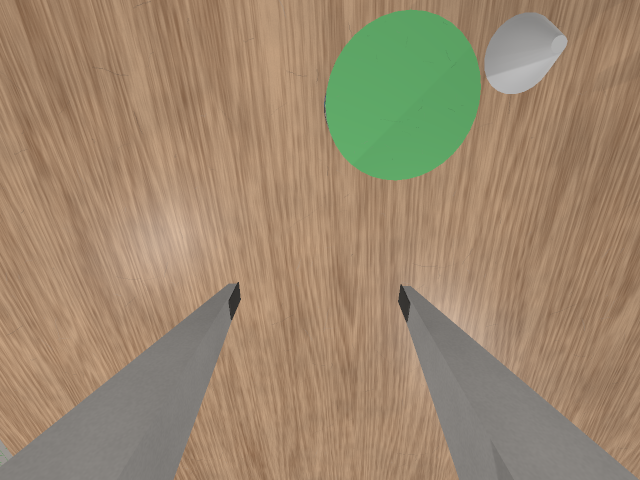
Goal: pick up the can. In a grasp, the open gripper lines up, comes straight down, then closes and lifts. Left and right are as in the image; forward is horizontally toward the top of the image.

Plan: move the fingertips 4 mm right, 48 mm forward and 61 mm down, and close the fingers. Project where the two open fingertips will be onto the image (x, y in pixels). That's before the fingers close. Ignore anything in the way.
(264, 165) and (390, 166)

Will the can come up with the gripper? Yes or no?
No

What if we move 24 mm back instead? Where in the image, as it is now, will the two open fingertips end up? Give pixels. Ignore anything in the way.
(245, 331) and (393, 333)

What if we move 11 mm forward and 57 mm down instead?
(261, 226) and (379, 227)
